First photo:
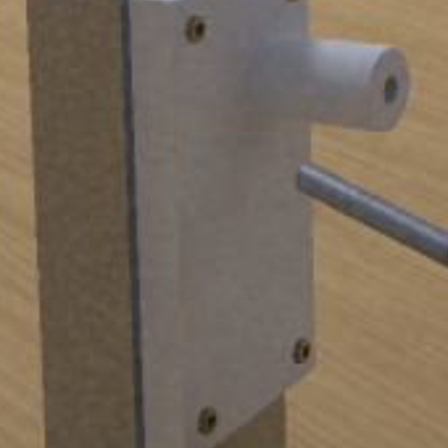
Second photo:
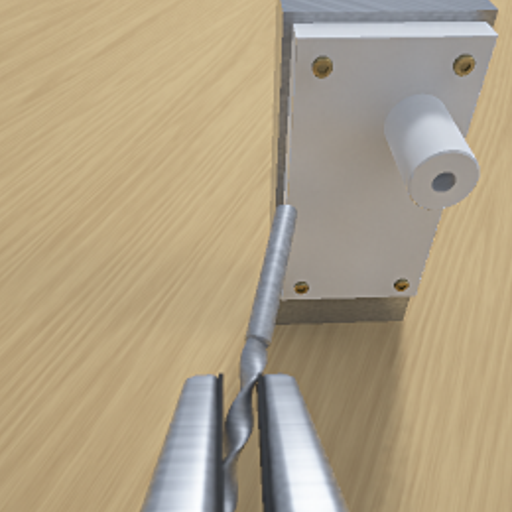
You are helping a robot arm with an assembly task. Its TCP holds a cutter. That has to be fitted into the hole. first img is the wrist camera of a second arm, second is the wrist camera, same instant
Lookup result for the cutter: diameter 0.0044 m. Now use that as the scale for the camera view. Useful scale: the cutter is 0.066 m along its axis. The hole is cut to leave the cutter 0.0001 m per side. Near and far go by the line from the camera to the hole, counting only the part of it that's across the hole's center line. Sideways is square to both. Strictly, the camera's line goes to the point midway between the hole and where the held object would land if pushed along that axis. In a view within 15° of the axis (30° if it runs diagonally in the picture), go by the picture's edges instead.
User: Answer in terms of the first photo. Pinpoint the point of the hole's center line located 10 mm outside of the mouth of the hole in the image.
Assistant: (447, 96)
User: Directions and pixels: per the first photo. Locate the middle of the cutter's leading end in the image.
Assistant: (303, 175)
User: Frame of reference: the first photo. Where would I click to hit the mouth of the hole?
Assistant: (390, 89)
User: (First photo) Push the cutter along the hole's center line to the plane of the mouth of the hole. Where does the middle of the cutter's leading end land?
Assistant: (293, 174)
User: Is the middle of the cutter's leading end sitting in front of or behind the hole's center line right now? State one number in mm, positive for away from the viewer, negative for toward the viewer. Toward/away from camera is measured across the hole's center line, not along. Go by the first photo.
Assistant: -27
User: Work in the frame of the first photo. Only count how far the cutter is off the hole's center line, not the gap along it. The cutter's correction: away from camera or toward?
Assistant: Away from the camera.
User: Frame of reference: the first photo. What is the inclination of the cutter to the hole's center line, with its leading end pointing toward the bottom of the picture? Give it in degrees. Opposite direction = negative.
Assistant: -14.4
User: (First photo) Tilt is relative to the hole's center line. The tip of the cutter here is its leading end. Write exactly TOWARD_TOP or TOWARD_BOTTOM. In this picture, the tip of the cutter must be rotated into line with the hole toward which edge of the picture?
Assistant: TOWARD_BOTTOM
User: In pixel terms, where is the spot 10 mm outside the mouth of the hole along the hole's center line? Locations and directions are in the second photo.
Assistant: (459, 214)
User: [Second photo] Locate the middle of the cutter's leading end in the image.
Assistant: (286, 210)
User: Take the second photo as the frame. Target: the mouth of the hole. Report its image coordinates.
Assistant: (443, 182)
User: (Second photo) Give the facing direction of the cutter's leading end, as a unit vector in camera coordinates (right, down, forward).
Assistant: [0.20, -0.82, 0.54]
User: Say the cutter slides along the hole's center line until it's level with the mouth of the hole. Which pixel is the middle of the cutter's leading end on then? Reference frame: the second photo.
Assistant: (286, 205)
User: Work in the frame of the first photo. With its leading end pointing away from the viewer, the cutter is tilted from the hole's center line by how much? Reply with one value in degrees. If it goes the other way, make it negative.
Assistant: 9.7
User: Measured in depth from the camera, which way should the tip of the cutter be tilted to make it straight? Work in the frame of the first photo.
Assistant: Toward the camera
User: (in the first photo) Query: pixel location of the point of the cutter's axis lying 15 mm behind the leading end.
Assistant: (379, 214)
